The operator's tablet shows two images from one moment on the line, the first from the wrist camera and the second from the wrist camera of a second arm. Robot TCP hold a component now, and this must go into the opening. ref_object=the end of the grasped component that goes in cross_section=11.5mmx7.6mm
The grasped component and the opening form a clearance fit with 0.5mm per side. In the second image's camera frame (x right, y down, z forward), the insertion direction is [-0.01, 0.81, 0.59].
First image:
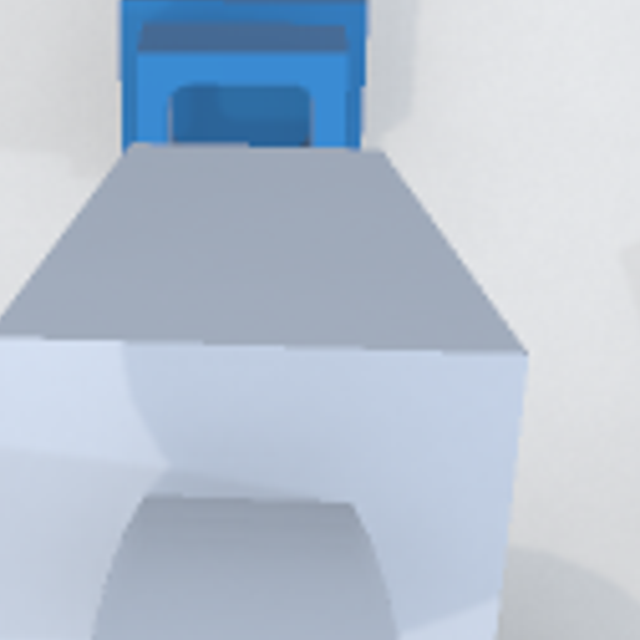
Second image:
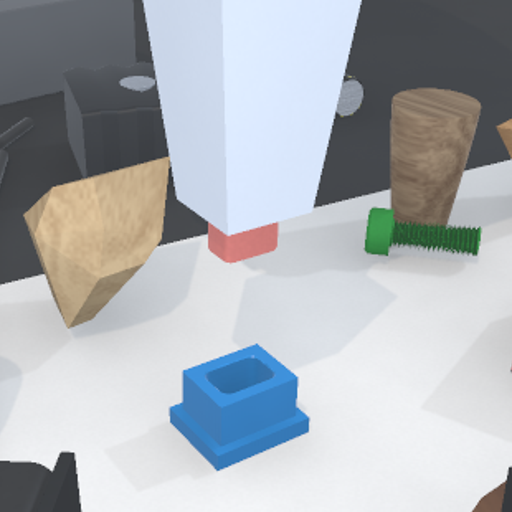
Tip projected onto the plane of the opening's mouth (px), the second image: (239, 367)

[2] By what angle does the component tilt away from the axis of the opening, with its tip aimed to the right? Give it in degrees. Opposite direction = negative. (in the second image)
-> 0.1
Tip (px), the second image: (242, 248)
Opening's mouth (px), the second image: (240, 374)
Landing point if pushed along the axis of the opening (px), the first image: (254, 112)
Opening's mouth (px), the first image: (240, 134)
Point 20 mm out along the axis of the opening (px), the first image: (236, 214)
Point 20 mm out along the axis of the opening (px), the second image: (242, 285)

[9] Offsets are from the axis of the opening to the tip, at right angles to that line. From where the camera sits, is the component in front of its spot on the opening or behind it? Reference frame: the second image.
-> behind

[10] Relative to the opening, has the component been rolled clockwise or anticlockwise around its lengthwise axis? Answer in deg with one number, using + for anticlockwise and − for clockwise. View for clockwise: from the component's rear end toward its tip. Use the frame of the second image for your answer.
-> -1.0

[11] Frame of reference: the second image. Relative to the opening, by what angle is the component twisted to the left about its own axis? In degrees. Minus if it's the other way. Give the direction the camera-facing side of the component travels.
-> 1.0
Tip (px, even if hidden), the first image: (252, 219)
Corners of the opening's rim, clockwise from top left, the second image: (201, 373), (253, 354), (278, 374), (225, 395)
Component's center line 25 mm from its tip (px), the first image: (249, 353)
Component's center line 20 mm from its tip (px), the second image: (245, 142)
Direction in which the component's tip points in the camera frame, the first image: [0.08, -0.49, 0.87]

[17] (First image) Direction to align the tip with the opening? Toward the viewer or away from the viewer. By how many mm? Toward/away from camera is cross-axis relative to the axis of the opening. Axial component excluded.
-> 2 mm away

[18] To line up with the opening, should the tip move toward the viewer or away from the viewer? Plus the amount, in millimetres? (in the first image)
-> 2 mm away
